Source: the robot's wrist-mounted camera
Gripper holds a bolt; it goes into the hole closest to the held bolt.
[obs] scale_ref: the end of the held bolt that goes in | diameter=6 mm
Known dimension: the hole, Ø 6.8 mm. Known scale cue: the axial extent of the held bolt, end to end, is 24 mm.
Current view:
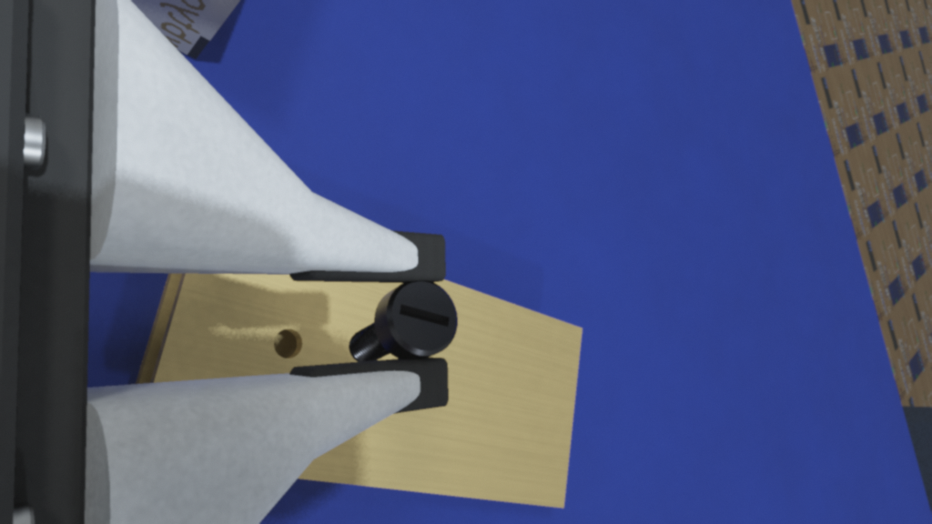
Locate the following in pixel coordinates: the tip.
[364, 347]
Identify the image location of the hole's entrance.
[288, 343]
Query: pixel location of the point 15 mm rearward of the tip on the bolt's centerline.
[398, 329]
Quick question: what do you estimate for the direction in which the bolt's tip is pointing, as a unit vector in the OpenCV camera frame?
[-0.50, 0.29, 0.82]
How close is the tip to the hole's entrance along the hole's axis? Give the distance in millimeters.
42.4 mm
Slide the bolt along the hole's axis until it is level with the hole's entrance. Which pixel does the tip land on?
[272, 354]
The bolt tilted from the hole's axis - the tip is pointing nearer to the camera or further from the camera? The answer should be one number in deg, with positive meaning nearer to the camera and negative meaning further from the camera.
-7.3
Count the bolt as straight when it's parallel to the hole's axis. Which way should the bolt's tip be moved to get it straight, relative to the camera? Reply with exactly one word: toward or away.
toward
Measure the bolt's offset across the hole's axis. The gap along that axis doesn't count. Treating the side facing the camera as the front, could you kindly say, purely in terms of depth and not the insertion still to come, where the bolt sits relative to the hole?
In front of it
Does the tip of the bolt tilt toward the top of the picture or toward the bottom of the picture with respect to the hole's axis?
down
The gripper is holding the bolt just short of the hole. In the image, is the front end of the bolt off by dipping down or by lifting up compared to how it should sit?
down
